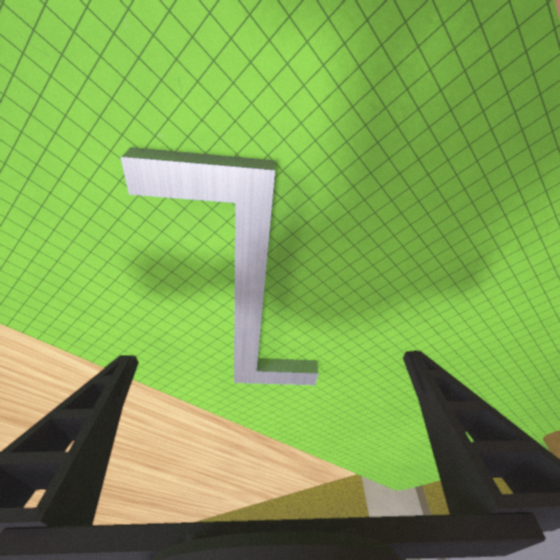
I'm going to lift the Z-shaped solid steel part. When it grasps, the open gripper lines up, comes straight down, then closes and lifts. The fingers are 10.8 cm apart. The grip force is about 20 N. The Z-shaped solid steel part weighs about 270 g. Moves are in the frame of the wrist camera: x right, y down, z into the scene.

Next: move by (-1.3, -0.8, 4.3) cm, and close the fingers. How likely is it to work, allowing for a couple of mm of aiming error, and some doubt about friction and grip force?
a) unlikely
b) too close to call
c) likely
b

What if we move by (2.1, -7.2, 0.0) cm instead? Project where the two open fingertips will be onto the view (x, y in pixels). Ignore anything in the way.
(190, 178) and (454, 177)

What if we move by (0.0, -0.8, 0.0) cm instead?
(137, 337) and (402, 333)
